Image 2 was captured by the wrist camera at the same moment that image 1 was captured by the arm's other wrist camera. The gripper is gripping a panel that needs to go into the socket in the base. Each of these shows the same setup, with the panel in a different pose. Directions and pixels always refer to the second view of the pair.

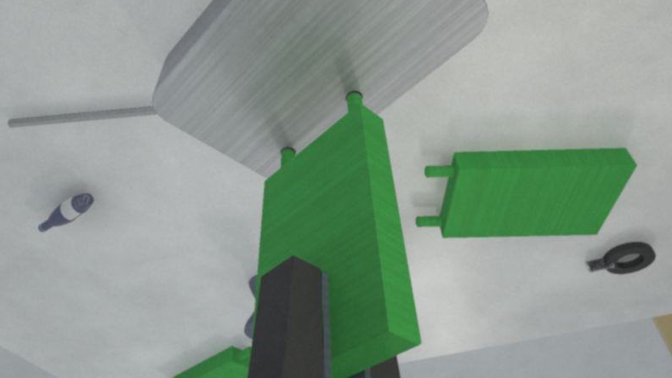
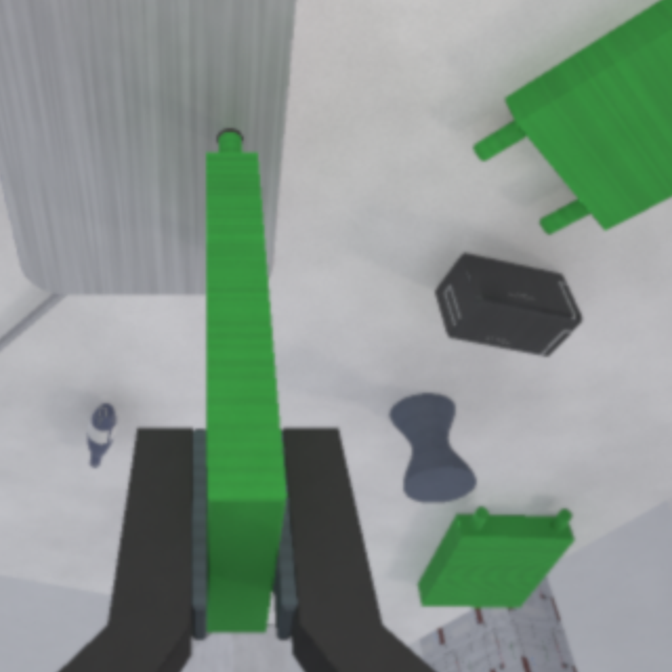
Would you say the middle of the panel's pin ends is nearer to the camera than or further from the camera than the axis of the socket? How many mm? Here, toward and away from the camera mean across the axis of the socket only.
0.0 mm
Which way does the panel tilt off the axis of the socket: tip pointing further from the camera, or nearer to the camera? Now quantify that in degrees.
0°
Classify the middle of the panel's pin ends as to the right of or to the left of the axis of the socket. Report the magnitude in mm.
0.0 mm
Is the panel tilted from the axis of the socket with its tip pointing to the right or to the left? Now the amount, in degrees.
0°
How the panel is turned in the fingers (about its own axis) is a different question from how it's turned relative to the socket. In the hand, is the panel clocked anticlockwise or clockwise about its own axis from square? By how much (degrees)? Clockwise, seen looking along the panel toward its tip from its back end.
0°
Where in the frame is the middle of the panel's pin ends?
[228, 199]

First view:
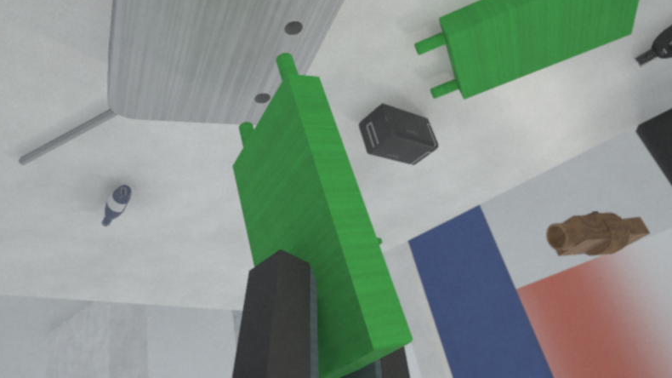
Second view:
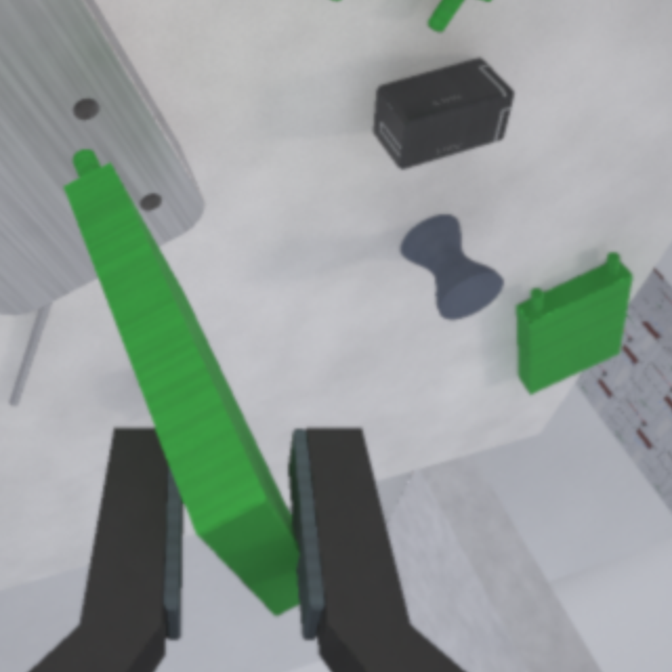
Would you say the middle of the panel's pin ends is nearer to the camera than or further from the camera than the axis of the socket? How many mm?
Further, 3.4 mm
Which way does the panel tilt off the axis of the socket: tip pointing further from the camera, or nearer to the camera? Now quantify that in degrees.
Further, 1°
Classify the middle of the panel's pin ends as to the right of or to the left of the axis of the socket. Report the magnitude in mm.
Left, 4.8 mm
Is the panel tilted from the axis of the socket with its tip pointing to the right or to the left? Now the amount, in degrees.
Left, 4°
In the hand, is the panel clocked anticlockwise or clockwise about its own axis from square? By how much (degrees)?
Anticlockwise, 18°
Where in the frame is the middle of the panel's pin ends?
[113, 207]

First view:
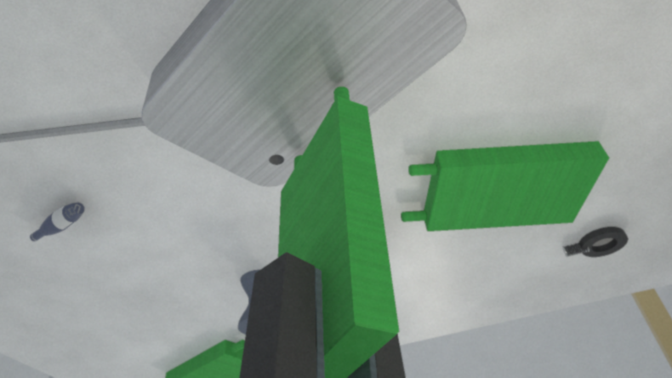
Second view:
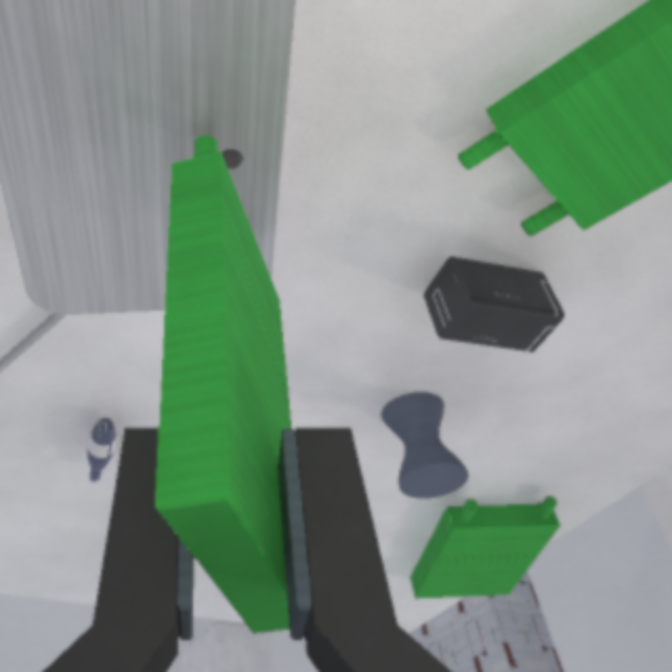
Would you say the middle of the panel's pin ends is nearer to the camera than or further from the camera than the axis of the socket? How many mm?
Nearer, 6.7 mm
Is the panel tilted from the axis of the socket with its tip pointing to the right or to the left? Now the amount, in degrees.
Right, 3°
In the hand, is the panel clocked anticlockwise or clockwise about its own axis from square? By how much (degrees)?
Anticlockwise, 18°
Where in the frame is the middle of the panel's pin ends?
[228, 199]

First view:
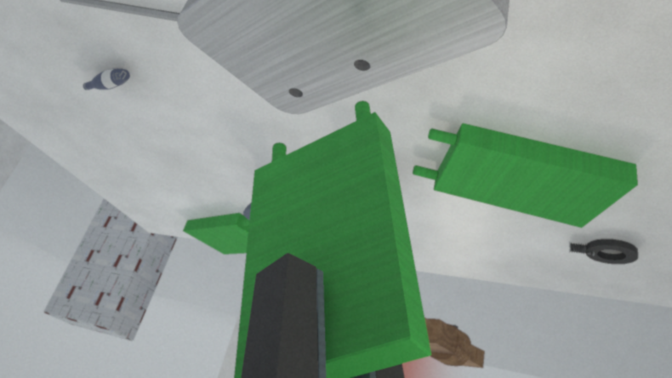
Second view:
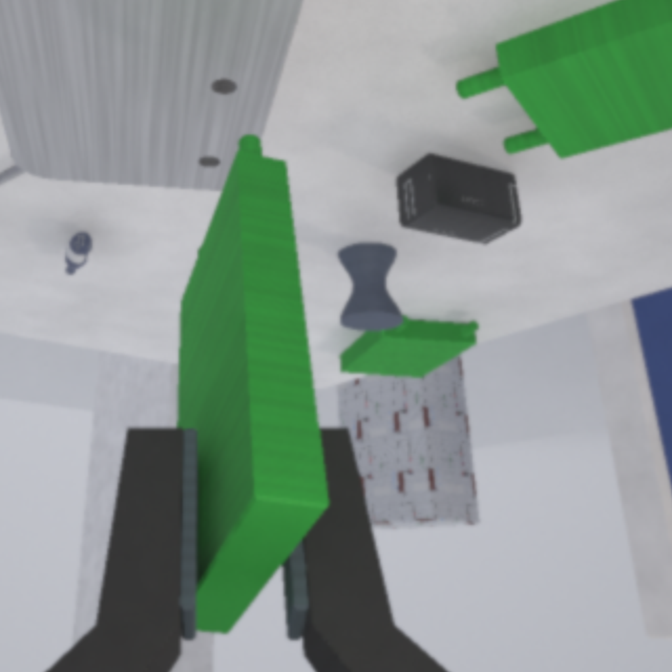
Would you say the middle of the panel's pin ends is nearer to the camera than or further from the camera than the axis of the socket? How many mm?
Further, 0.4 mm
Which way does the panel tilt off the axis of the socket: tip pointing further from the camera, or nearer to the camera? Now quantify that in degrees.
Further, 22°
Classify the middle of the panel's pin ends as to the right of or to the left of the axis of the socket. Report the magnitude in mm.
Right, 2.9 mm
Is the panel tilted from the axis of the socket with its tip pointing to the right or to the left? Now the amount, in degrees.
Left, 2°
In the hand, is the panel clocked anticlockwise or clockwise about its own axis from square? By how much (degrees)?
Clockwise, 15°
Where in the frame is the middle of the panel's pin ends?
[227, 199]

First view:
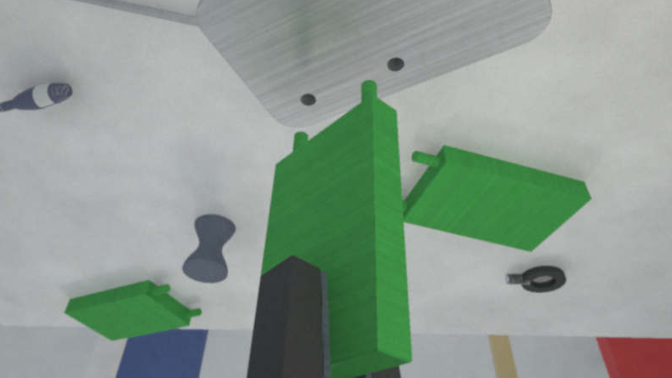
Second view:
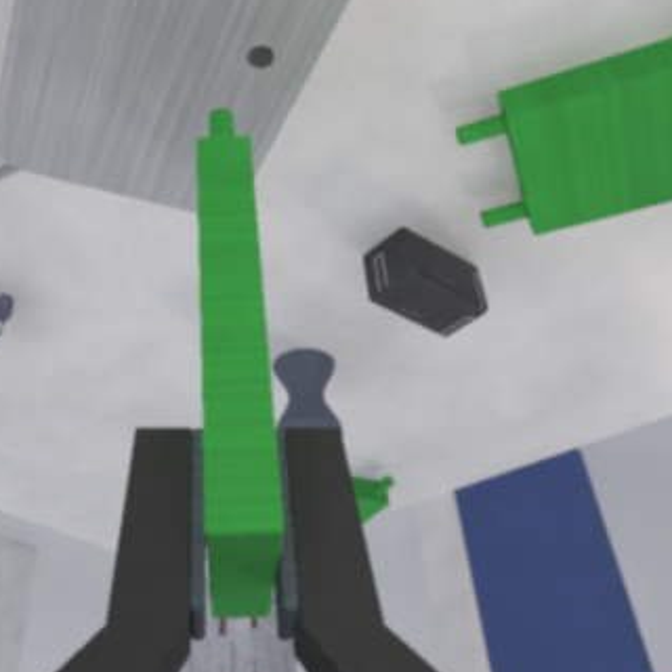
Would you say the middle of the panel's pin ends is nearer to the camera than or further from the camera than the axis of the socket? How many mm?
Further, 5.5 mm
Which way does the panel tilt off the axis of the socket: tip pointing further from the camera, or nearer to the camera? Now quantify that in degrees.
Nearer, 4°
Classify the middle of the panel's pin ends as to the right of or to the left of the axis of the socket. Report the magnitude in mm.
Left, 2.3 mm
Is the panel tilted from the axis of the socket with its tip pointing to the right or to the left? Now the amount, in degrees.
Left, 3°
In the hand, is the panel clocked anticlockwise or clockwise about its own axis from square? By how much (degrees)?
Anticlockwise, 1°
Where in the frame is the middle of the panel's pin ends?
[221, 171]

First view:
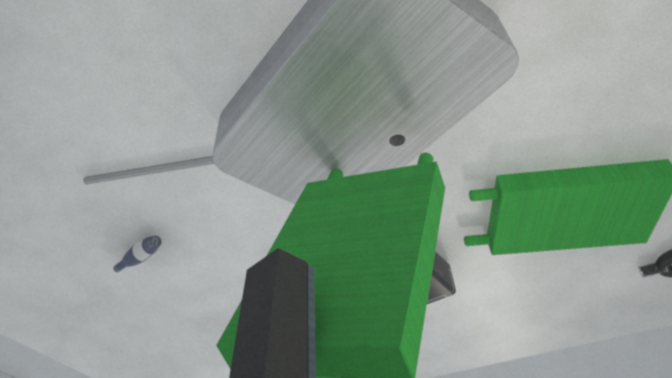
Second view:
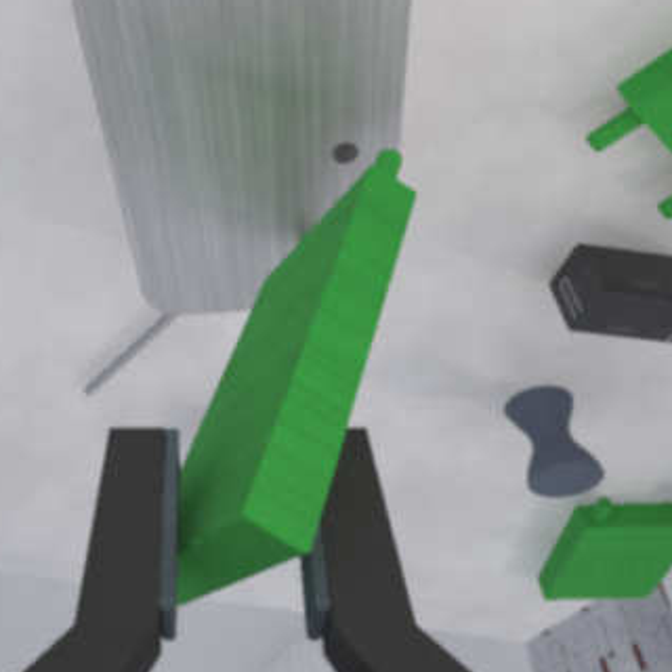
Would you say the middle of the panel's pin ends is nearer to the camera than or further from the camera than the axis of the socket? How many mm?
Nearer, 6.3 mm
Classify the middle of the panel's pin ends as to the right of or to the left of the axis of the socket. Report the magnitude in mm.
Right, 1.1 mm
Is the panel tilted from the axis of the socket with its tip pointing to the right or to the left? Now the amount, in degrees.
Right, 22°
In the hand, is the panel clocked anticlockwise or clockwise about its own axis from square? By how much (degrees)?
Clockwise, 24°
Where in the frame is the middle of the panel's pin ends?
[347, 201]
